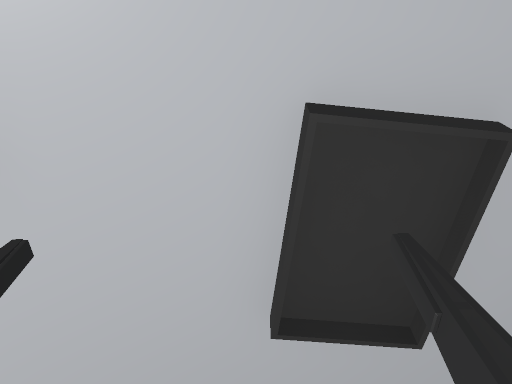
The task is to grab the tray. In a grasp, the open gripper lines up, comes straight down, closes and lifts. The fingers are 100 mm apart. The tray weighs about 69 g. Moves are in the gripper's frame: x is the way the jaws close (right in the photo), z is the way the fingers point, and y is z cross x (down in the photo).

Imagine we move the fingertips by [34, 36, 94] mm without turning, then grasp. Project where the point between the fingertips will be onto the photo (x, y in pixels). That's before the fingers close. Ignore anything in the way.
[295, 193]

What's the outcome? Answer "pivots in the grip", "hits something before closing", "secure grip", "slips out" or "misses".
secure grip
